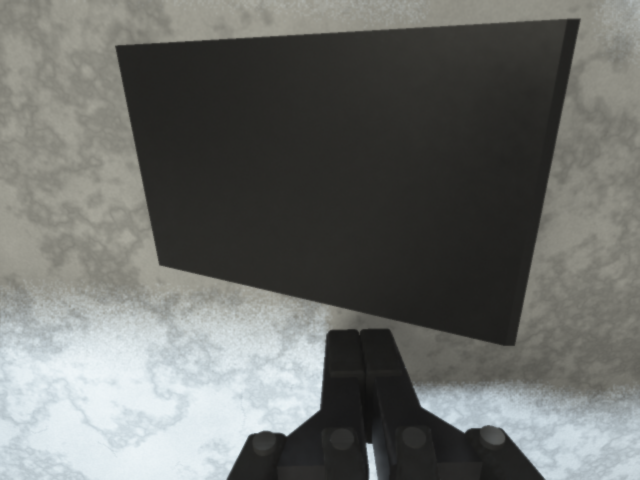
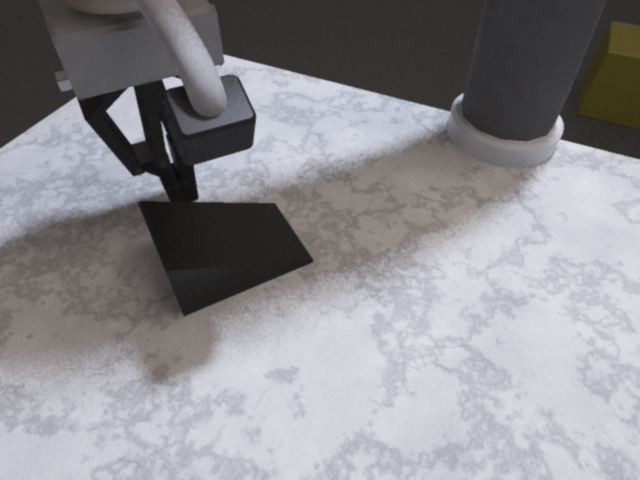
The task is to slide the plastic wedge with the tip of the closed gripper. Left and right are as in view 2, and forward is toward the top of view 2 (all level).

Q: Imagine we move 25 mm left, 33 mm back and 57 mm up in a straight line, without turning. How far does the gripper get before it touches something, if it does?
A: All the way
